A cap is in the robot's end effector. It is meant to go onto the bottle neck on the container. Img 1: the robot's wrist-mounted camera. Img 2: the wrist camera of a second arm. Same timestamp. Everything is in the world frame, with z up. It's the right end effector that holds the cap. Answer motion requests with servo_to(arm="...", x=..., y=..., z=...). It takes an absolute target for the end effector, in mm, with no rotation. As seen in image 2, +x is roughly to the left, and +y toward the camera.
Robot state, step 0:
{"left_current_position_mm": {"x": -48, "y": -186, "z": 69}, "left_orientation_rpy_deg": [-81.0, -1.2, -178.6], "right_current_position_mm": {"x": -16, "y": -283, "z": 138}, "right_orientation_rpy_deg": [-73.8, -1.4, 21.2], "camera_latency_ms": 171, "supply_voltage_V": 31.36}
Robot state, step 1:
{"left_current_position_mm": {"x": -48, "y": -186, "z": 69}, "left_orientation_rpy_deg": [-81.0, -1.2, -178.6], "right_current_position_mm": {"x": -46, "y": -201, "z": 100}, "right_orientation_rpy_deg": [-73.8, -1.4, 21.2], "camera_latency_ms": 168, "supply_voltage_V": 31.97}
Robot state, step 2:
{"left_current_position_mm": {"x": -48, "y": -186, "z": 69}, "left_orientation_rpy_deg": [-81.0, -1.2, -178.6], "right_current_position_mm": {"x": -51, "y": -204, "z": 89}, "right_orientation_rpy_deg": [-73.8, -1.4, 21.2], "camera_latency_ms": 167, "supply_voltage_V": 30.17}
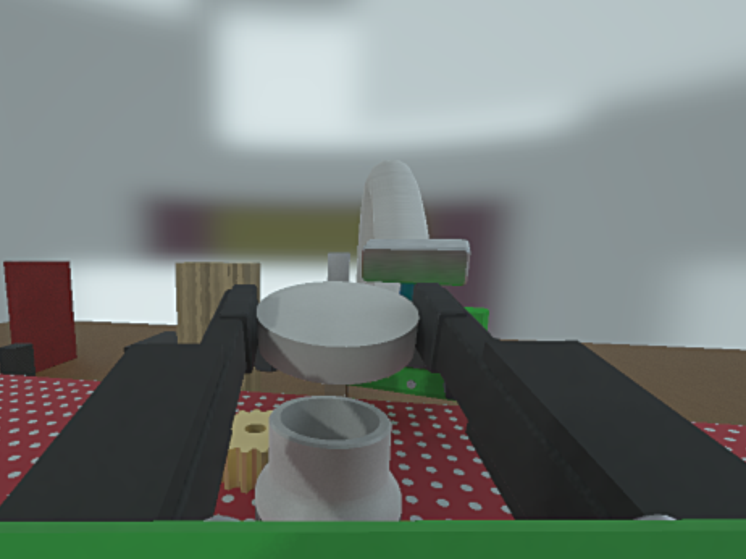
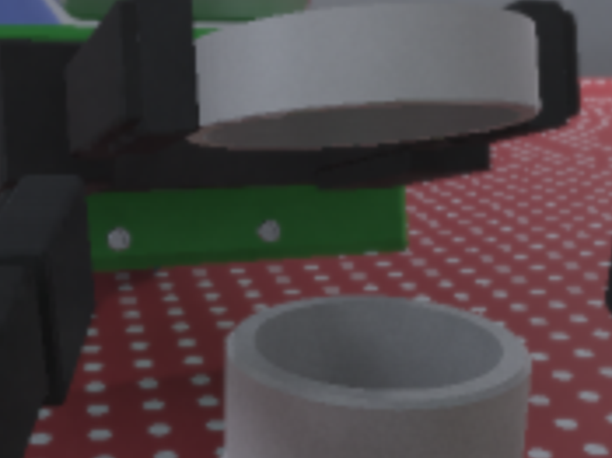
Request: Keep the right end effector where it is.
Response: servo_to(arm="right", x=-51, y=-204, z=89)
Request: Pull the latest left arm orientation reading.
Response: [-81.0, -1.2, -178.6]
